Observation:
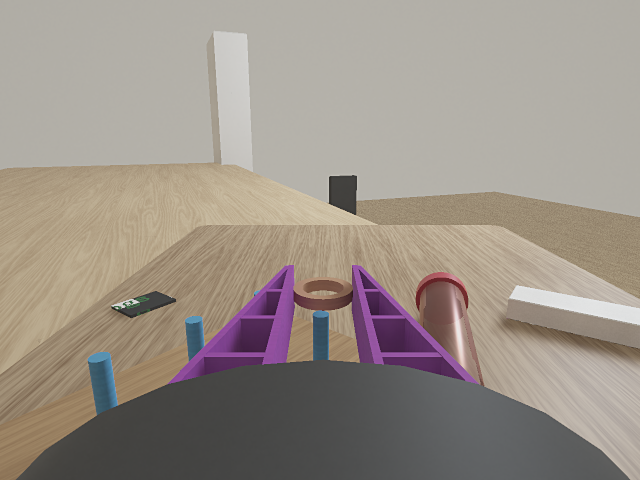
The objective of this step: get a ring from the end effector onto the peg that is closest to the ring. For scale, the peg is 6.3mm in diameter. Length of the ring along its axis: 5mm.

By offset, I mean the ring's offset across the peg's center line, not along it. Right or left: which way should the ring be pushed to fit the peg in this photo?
It should be pushed to the left.
